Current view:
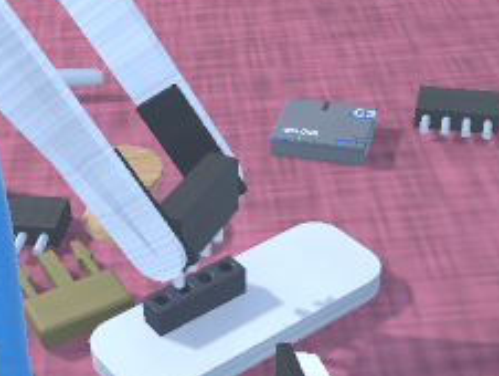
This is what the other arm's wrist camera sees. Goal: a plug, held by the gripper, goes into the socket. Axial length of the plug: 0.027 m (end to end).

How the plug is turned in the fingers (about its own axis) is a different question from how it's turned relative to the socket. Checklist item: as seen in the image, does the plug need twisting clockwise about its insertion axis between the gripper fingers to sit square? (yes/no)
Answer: No

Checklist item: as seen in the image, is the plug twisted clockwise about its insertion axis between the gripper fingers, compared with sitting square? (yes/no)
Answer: Yes

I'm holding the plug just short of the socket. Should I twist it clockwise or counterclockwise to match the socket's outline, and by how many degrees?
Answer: Clockwise, 26 degrees.

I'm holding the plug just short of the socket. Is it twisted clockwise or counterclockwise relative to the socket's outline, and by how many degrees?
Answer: Counterclockwise, 26 degrees.

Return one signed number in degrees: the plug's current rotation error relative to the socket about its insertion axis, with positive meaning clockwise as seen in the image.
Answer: -26

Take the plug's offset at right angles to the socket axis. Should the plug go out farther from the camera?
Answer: Yes

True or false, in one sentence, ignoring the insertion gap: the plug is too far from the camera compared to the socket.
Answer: False, it is not too far from the camera.

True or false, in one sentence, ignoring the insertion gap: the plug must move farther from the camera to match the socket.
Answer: True, it must move farther from the camera.

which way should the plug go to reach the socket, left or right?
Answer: left

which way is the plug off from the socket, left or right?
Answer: right

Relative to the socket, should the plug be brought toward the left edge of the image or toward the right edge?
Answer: It should be brought toward the left edge.
